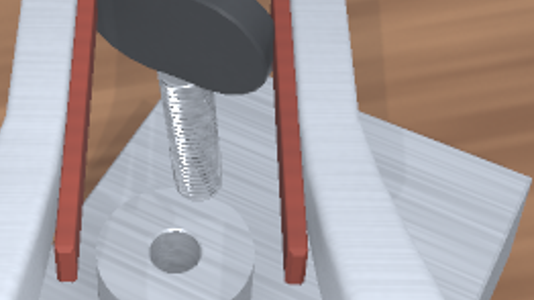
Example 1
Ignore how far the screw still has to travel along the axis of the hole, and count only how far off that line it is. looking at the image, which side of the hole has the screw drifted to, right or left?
right
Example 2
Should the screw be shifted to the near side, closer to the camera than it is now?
Yes
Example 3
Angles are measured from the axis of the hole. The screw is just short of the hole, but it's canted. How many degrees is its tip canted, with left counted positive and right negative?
-5°
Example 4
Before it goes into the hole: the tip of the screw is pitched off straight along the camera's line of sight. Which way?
Away from the lens
